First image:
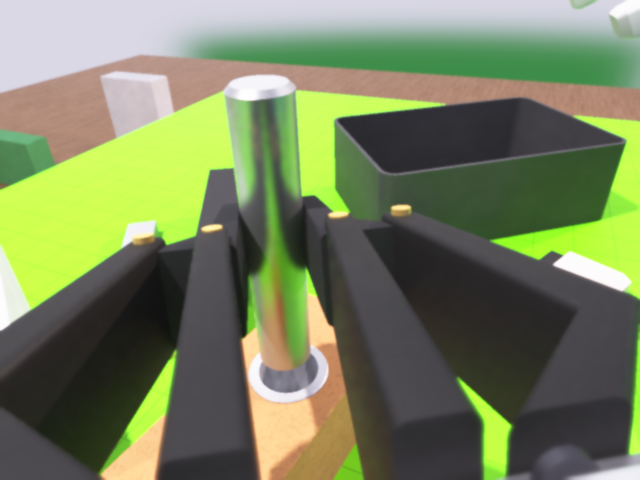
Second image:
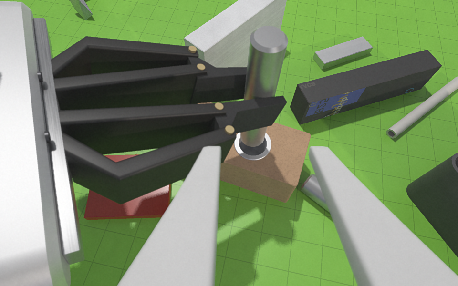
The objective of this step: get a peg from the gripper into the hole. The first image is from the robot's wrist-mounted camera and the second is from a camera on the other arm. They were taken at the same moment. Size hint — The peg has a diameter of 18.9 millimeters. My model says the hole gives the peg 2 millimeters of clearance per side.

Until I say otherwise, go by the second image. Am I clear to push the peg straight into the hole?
Yes. It's lined up and straight, so push it straight in.
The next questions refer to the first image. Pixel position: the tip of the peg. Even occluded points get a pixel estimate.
(285,354)
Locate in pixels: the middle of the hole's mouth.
(288,368)
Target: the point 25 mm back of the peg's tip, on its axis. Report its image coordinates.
(280,302)
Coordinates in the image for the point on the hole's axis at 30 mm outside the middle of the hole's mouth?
(282,308)
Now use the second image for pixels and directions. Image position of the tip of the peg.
(252,137)
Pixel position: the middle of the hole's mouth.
(252,143)
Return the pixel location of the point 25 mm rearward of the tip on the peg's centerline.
(255,119)
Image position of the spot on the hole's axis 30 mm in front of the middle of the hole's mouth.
(256,122)
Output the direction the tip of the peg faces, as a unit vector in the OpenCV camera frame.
[-0.02, 0.47, 0.88]
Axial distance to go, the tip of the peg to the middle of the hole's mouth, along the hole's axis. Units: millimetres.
9 mm
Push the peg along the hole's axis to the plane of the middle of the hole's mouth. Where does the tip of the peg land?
(251,142)
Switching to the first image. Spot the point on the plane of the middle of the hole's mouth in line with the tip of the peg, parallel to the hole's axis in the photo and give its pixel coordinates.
(287,371)
